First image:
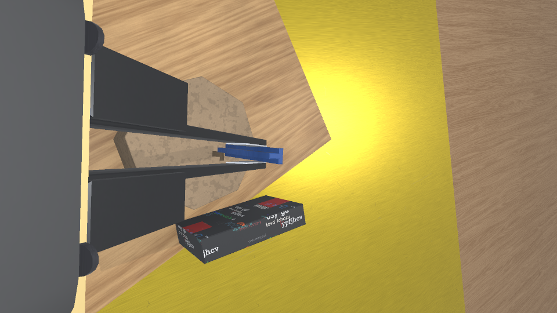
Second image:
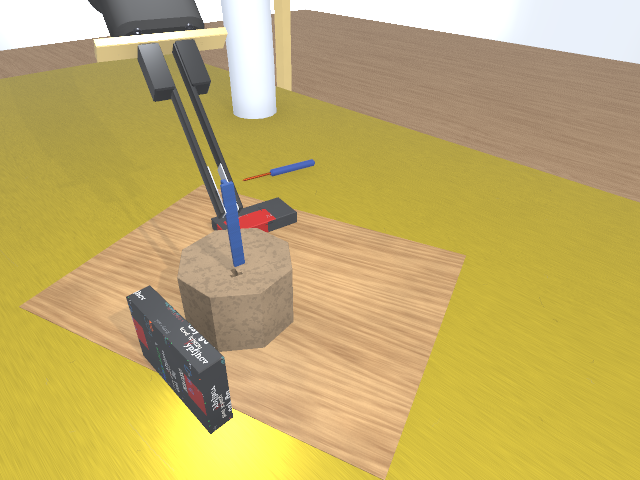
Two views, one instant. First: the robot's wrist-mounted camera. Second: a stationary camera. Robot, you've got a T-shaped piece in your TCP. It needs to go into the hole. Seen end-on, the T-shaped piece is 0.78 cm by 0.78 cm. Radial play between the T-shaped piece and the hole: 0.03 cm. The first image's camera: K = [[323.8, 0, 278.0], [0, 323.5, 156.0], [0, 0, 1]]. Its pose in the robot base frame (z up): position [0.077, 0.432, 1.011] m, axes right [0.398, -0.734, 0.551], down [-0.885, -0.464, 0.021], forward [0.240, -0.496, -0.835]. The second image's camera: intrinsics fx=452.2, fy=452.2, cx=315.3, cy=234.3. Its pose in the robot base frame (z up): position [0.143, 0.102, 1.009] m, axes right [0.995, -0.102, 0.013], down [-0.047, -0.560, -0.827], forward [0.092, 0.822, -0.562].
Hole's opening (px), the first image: (218, 154)
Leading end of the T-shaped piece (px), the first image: (222, 149)
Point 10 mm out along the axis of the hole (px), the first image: (224, 154)
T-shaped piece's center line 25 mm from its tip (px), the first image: (240, 151)
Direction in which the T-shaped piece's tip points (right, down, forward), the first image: [-0.55, -0.07, 0.83]
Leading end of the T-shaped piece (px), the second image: (237, 262)
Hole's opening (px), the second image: (234, 272)
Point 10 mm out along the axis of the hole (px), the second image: (233, 261)
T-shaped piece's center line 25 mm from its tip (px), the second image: (233, 233)
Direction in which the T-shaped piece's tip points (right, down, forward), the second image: [0.02, 0.81, 0.58]
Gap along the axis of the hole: 7 mm
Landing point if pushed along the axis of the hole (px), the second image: (238, 270)
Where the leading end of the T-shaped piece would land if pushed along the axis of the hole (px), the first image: (218, 149)
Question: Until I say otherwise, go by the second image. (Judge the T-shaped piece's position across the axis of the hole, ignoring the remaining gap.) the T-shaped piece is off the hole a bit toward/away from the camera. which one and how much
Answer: away, 1 mm
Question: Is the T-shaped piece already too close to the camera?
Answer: No
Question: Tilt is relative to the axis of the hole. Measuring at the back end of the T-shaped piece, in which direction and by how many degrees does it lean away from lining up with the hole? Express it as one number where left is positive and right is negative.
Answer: +2°
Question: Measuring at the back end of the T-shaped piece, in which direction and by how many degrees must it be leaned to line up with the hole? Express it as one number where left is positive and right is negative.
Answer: -2°
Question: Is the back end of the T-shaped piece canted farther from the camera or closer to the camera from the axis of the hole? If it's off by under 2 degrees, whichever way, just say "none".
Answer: none
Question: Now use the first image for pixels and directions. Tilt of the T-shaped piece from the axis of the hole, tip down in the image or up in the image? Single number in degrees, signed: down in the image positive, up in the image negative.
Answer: -3
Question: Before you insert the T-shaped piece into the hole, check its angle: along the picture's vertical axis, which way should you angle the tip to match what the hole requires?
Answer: Down
